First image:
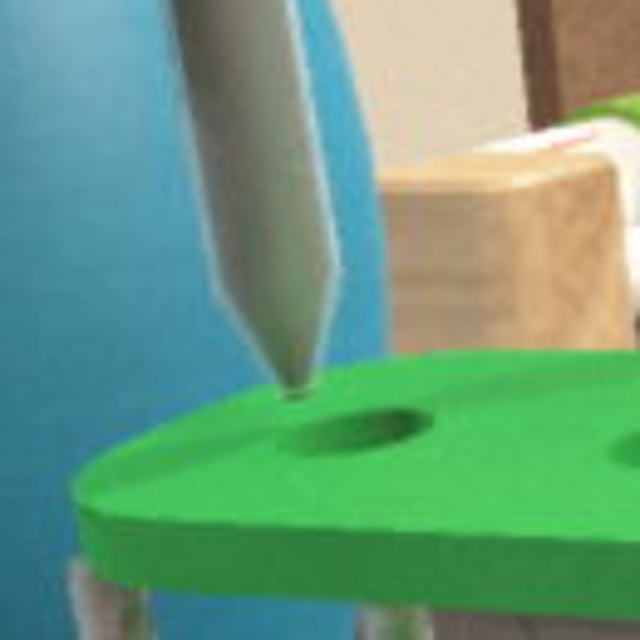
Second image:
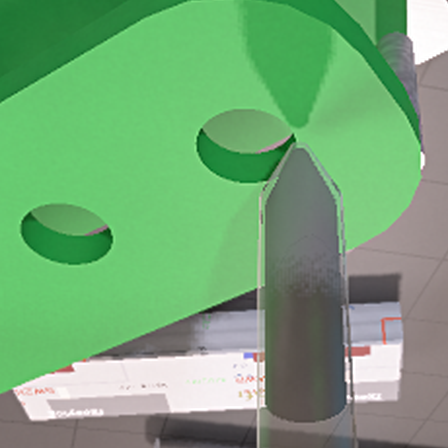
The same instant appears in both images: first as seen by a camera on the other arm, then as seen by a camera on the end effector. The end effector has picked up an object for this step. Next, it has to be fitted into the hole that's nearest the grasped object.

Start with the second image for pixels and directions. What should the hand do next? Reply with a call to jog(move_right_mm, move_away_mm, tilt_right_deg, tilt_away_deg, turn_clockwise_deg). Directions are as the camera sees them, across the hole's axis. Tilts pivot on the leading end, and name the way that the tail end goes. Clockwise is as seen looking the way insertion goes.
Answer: jog(-5.9, 1.9, -1, 0, 0)
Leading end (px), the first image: (298, 396)
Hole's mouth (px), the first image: (354, 432)
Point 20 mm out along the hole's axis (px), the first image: (305, 146)
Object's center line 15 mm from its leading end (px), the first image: (260, 185)
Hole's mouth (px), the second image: (246, 147)
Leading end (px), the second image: (299, 148)
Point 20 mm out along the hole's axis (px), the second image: (239, 285)
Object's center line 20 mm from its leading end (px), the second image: (303, 290)
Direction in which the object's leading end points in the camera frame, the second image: [-0.01, -0.80, 0.59]
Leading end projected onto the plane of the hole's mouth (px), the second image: (299, 136)
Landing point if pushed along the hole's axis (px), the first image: (303, 423)
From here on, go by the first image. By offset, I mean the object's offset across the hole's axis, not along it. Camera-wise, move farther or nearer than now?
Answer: Nearer
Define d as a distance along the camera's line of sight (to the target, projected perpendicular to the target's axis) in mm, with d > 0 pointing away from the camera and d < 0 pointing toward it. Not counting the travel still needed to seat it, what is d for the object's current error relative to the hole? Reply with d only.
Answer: 5.2
